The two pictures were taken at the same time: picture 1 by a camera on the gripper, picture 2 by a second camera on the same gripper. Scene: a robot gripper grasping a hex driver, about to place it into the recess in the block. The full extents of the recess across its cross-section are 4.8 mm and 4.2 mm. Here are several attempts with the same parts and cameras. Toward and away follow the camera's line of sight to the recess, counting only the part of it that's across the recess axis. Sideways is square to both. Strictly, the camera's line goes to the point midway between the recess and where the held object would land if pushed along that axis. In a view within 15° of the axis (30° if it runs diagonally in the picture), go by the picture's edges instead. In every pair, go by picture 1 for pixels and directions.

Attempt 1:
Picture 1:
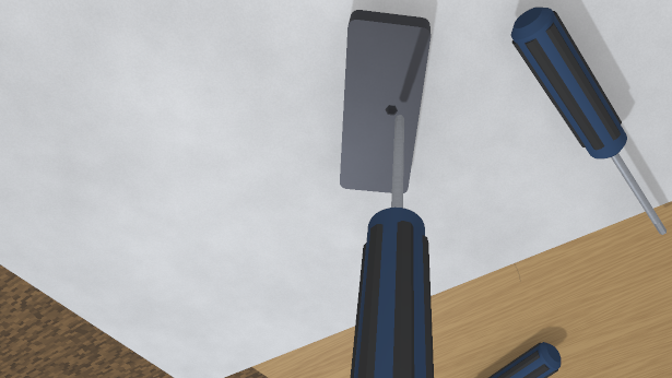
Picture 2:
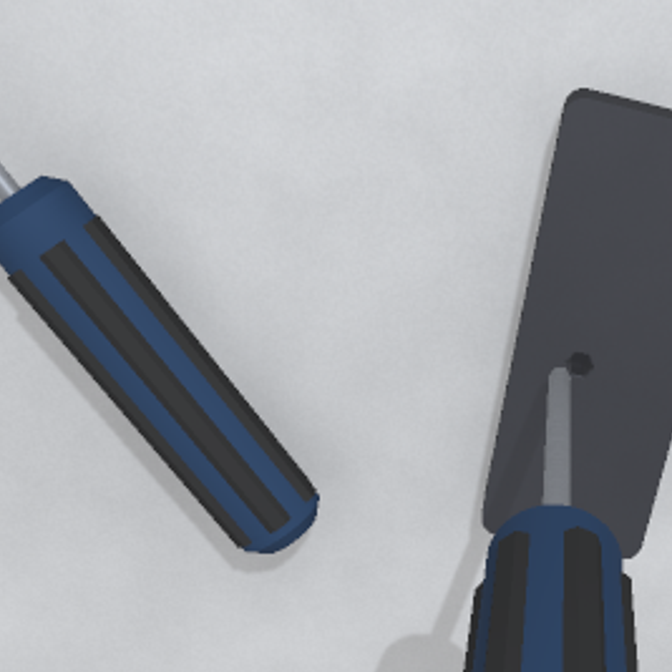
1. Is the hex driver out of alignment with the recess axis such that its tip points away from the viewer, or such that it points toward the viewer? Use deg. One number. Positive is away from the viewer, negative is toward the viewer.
0
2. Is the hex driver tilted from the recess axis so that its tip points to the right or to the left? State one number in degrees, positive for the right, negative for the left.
0
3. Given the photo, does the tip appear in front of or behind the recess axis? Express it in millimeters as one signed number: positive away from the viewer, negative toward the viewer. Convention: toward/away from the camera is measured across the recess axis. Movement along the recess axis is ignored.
-0.3
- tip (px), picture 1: [399, 118]
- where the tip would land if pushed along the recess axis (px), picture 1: [400, 110]
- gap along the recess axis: 6.7 mm

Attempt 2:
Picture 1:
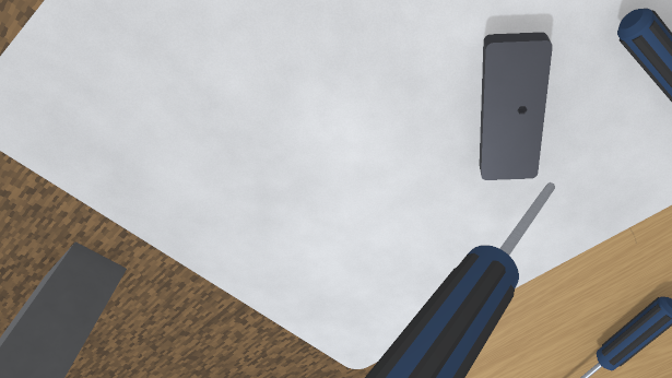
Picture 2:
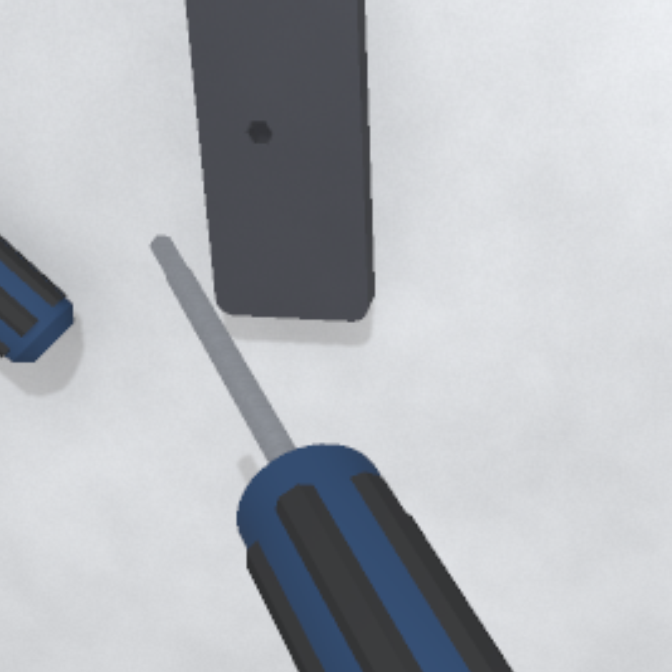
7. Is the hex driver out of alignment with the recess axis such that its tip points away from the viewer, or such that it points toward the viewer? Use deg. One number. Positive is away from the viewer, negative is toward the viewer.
22
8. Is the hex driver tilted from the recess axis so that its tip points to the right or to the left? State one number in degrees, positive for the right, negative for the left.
22
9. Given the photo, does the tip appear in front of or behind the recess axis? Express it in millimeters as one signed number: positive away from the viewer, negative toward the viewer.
-3.3
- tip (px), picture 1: [551, 186]
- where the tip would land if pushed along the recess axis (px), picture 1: [523, 104]
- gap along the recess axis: 70.1 mm

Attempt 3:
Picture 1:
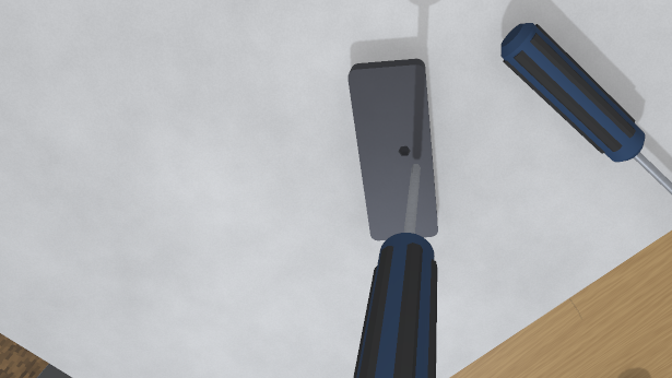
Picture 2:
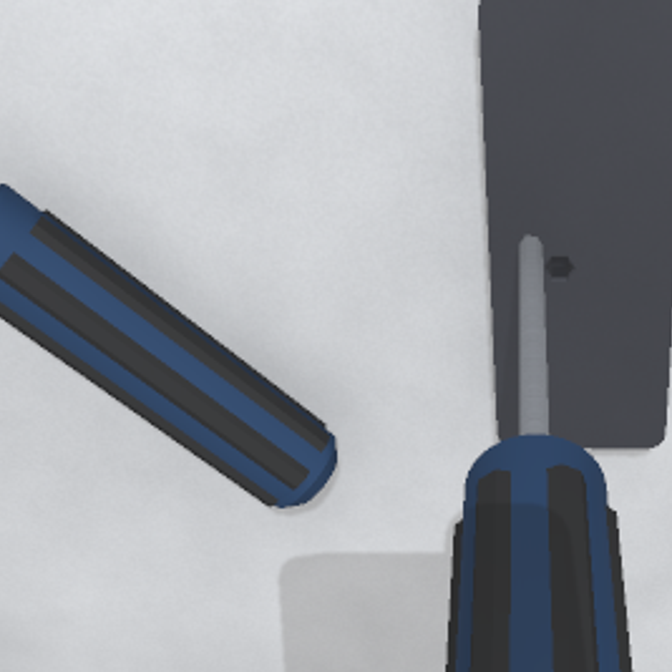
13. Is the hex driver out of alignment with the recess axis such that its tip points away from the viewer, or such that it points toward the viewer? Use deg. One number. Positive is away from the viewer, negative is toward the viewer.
0
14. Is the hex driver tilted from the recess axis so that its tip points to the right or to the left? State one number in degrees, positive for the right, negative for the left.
2
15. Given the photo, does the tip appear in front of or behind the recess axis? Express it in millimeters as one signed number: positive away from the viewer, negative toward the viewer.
5.8
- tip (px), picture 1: [416, 167]
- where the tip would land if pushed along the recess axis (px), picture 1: [416, 163]
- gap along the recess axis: 4.1 mm

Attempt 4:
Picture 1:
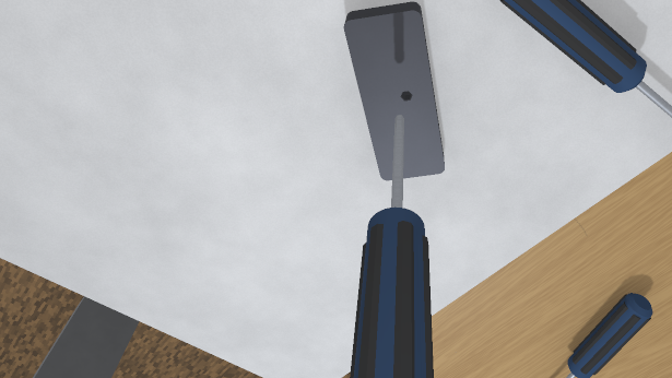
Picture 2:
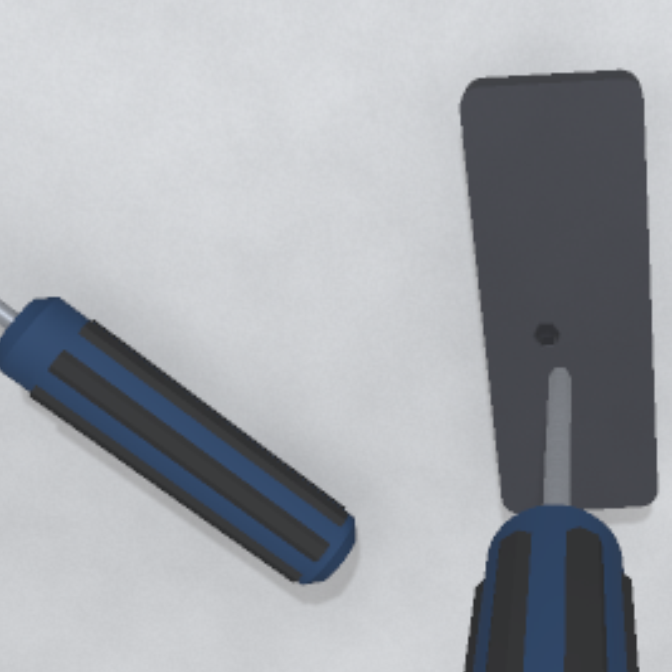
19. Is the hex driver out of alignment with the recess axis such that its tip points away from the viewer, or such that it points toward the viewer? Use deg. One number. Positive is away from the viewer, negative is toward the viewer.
0
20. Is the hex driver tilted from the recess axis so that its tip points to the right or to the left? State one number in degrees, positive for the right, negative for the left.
0
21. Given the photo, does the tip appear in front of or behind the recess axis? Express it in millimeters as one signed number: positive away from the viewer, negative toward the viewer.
-0.3
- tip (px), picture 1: [399, 118]
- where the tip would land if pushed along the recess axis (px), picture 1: [400, 95]
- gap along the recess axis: 20.1 mm
